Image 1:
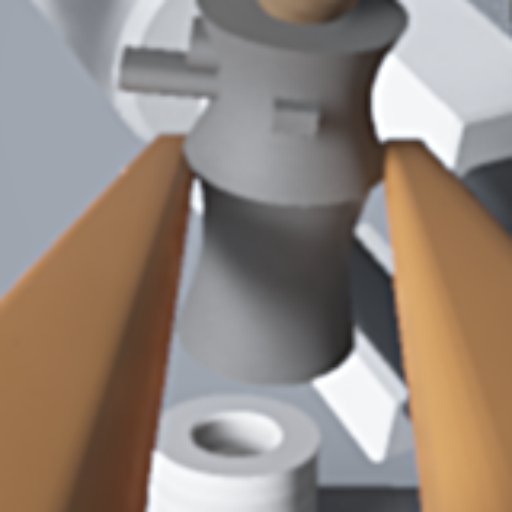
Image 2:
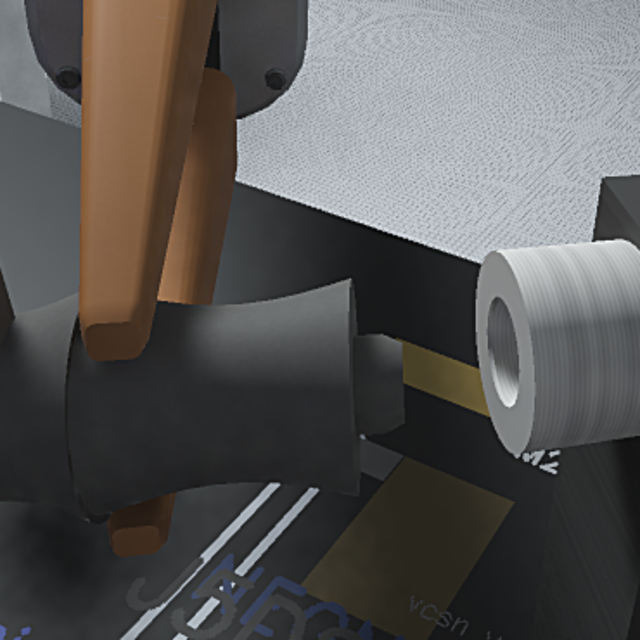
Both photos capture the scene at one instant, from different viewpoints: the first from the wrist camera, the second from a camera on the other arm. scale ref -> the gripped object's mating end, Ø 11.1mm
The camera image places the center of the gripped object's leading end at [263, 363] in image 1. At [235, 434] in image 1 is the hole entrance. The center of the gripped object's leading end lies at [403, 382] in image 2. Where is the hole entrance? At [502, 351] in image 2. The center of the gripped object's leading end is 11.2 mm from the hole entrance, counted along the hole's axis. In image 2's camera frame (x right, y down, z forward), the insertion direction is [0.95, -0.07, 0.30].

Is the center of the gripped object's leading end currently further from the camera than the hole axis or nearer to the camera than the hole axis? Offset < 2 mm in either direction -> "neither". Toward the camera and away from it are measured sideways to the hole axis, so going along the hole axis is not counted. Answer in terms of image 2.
further
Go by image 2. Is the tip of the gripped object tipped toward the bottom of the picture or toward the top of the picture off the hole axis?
down
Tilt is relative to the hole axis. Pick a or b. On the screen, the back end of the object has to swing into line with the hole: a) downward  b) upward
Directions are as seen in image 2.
a
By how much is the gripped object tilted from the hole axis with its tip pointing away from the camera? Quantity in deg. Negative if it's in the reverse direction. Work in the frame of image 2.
-9.6
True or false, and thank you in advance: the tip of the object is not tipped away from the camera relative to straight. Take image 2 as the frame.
True
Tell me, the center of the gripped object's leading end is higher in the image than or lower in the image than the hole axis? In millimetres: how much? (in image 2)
lower, 2.1 mm
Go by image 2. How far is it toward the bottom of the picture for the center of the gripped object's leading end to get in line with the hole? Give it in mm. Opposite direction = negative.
-2.1
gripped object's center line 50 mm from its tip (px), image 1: [301, 25]
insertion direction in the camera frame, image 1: [-0.04, 0.96, 0.29]
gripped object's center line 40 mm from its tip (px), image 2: [31, 404]
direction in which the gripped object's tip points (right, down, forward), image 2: [0.99, -0.04, 0.13]
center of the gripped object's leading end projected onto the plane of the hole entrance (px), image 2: [497, 370]
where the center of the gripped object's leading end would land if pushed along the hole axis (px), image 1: [260, 438]
